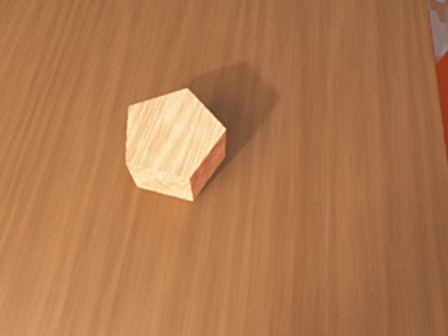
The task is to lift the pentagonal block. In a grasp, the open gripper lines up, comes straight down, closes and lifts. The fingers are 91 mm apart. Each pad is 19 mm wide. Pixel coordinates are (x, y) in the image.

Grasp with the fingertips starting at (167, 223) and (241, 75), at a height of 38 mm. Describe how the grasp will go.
The fingers miss it, and close on air.
